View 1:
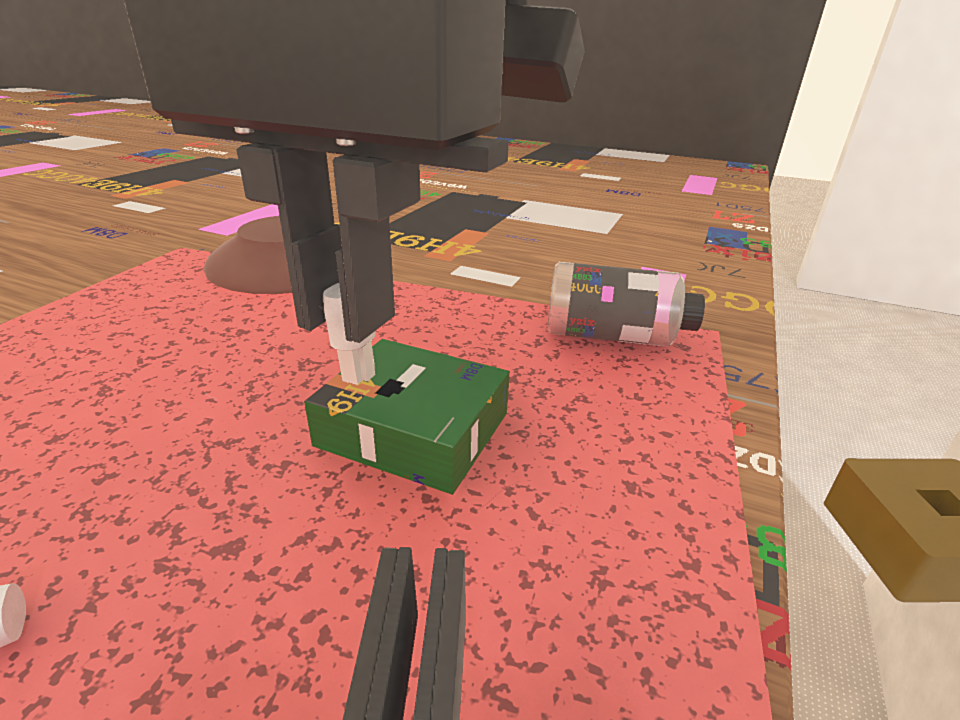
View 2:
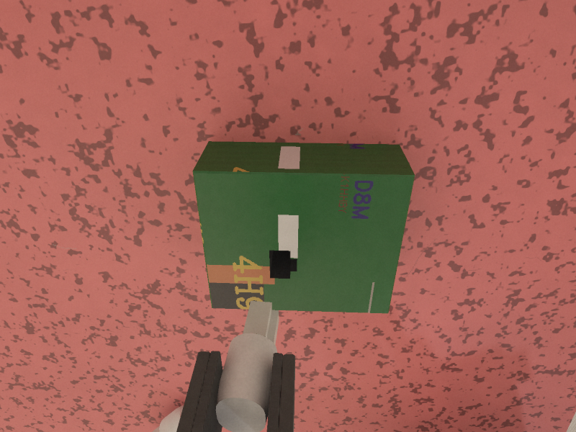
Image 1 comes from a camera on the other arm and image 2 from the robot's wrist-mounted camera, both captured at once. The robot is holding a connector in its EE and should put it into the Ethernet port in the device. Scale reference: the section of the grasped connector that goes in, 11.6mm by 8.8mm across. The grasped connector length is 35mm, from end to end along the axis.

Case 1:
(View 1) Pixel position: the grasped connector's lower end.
(359,375)

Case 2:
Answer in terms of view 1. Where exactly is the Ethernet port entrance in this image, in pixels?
(389,387)

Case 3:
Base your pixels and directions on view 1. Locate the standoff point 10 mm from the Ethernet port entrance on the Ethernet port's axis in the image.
(388,366)

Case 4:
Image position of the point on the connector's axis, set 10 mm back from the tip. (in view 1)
(355,352)

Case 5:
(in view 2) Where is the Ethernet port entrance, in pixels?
(280,264)

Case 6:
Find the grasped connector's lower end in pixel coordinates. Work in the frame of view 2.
(261,314)

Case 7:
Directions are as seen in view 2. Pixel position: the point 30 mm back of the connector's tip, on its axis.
(244,399)

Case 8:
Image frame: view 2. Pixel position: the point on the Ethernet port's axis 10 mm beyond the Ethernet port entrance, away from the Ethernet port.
(278,285)

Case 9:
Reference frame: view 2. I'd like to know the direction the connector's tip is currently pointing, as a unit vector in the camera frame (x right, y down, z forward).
[0.10, -0.53, 0.84]

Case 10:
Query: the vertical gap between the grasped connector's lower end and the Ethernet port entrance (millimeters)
11.0 mm

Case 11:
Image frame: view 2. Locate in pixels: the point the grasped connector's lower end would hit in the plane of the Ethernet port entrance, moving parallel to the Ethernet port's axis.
(264,290)

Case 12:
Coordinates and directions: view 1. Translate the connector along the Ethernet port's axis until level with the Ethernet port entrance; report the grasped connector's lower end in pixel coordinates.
(361,399)

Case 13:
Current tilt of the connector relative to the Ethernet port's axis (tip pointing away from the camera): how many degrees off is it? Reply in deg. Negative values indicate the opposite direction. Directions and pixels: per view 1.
-2

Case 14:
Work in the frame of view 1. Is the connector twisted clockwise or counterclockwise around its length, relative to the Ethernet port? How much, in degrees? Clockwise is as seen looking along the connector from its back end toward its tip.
0°

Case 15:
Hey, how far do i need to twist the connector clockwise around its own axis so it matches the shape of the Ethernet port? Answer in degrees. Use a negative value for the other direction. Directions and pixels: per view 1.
0

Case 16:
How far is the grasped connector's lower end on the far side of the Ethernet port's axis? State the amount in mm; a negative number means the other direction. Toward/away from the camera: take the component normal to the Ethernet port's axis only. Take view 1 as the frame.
-6.3

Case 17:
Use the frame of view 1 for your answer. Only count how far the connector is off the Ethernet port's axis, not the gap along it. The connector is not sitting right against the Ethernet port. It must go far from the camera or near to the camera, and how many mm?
Far from the camera, by 6.3 mm.

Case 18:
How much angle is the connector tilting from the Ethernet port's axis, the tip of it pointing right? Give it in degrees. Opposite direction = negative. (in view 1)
3
